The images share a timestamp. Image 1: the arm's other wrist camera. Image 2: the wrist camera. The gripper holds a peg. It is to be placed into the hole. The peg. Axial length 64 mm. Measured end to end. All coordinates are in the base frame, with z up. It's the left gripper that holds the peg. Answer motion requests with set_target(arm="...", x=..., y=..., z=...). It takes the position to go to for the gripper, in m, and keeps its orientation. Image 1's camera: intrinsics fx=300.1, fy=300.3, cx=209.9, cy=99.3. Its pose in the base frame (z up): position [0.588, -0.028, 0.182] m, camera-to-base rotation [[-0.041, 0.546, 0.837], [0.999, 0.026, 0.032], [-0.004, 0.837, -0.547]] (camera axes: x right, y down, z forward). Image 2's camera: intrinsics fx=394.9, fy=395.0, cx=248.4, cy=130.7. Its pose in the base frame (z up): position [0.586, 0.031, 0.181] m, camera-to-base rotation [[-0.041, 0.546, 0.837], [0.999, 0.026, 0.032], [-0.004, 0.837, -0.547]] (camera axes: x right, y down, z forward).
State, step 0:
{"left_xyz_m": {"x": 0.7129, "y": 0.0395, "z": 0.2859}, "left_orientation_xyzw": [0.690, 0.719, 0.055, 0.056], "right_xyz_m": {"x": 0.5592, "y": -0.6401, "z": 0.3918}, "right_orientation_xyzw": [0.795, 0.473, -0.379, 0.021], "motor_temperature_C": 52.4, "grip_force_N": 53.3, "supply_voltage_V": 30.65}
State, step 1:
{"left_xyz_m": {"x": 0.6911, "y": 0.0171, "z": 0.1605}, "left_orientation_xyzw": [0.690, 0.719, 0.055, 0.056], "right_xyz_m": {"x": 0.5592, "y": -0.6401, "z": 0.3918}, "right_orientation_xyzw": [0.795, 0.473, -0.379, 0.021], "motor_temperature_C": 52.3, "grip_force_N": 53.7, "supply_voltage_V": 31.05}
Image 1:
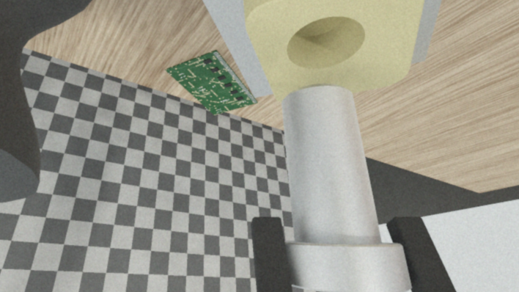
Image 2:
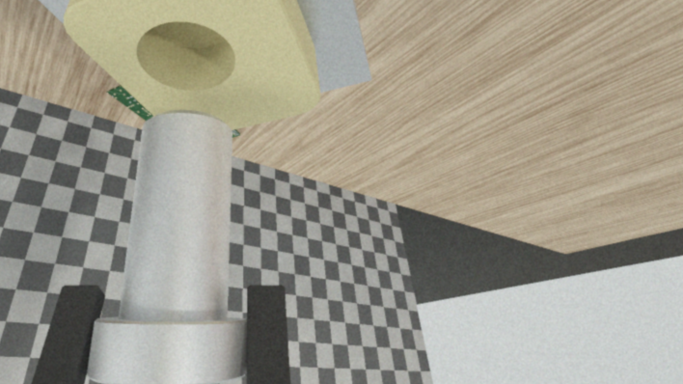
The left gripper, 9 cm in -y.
set_target(arm="left", x=0.6911, y=-0.0729, z=0.1605)
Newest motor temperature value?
52.3 C
